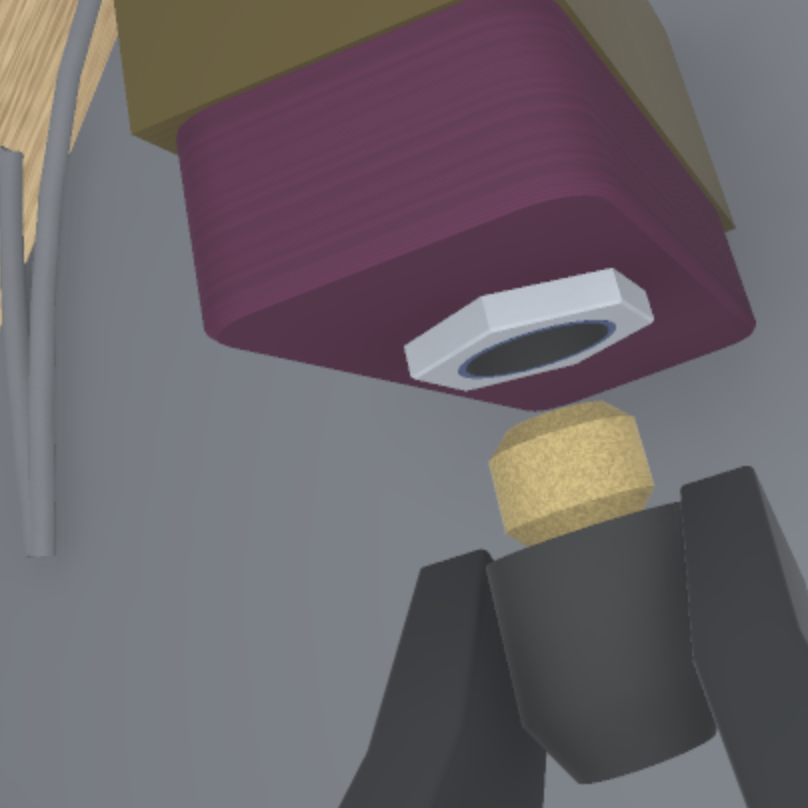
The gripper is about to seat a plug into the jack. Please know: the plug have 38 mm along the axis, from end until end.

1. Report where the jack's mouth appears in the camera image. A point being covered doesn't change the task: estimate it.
(538, 349)
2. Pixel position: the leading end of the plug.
(556, 418)
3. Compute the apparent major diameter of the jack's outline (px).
149 px
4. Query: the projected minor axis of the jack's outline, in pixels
33 px
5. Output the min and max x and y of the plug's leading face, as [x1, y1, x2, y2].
[505, 401, 606, 436]
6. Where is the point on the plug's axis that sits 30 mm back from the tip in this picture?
(625, 678)
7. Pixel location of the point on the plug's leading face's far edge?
(558, 426)
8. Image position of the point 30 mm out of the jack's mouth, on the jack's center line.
(604, 596)
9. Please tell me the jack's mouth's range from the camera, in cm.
14.2 cm
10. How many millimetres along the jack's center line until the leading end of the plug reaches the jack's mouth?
9 mm
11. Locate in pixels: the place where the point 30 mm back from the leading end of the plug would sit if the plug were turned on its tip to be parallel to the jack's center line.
(626, 678)
